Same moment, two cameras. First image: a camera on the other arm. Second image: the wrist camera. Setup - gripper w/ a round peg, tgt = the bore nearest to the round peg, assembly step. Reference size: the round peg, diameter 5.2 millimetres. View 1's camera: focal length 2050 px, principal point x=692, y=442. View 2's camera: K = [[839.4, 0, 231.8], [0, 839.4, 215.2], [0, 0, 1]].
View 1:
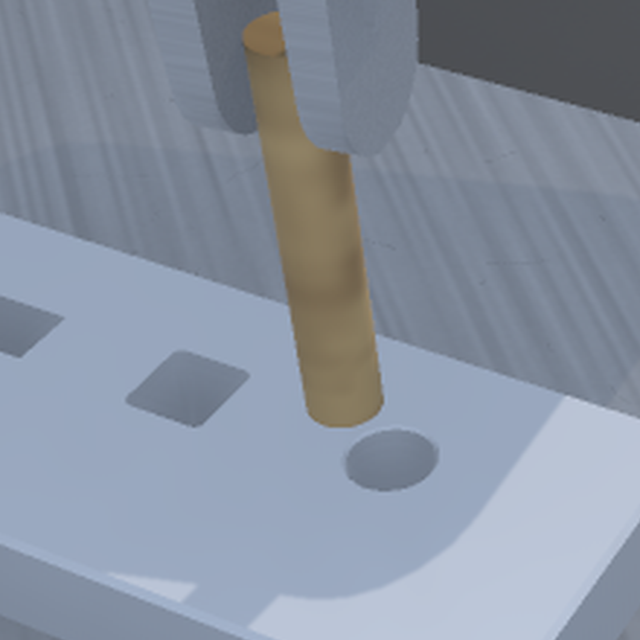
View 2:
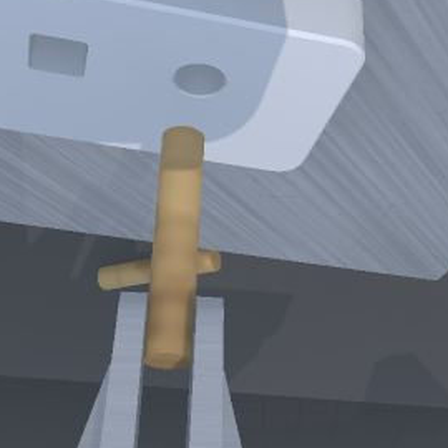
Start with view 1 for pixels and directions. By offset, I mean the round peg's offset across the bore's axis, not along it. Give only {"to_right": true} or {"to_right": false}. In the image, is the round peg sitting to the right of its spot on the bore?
{"to_right": false}

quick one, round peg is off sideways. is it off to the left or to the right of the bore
to the left

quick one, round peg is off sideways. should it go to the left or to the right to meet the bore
to the right

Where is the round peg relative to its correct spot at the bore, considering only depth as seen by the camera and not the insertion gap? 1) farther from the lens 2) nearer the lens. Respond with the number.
2

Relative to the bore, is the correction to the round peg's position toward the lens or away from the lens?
Away from the lens
